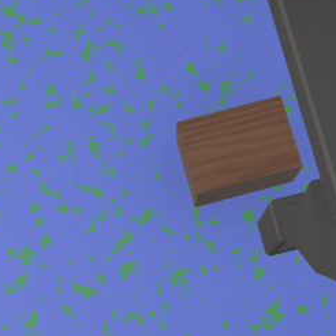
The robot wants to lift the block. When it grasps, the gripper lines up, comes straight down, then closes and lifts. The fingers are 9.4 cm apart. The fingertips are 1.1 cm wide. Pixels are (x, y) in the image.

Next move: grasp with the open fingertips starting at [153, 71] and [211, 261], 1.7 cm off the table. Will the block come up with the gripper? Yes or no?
Yes
